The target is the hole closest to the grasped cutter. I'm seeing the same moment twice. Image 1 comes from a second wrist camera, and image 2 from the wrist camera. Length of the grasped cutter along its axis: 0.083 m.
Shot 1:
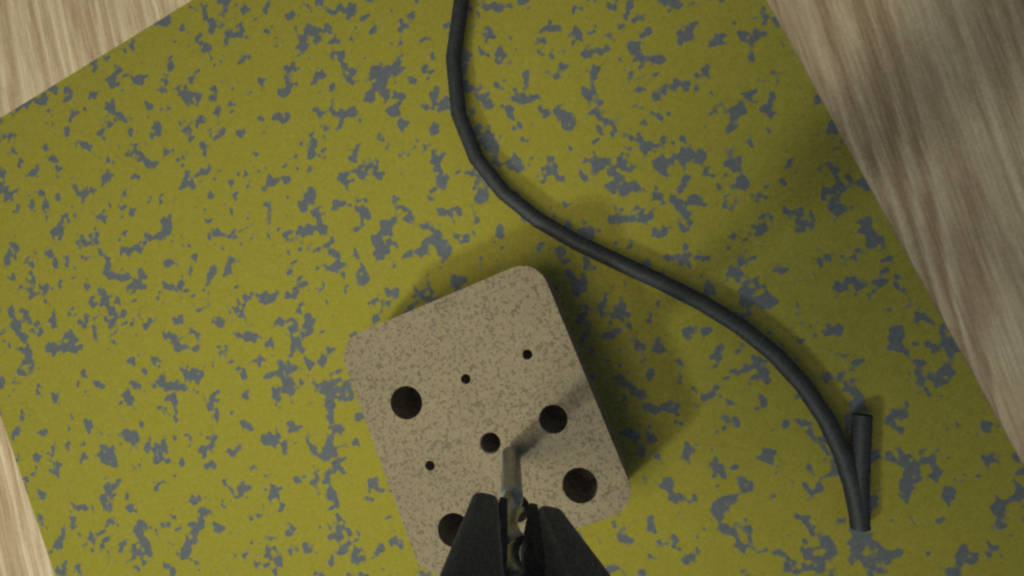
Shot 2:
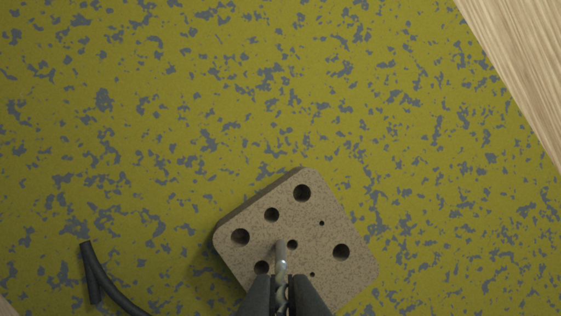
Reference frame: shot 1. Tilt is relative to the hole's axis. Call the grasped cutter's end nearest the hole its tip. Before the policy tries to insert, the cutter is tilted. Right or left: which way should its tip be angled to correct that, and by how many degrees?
Right, 10 degrees
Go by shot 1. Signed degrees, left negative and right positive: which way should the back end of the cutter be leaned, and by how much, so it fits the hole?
-10°
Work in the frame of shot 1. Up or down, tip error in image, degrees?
Up 2°
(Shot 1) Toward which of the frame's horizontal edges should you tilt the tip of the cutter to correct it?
Toward the bottom edge
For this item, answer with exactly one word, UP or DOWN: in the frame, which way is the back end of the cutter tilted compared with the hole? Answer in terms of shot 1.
DOWN
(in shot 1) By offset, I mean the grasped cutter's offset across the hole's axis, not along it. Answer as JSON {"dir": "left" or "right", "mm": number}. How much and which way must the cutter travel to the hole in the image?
{"dir": "left", "mm": 7.1}
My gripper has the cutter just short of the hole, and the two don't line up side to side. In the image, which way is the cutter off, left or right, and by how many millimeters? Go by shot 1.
Right, 7.1 mm
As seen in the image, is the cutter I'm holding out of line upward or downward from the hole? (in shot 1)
downward
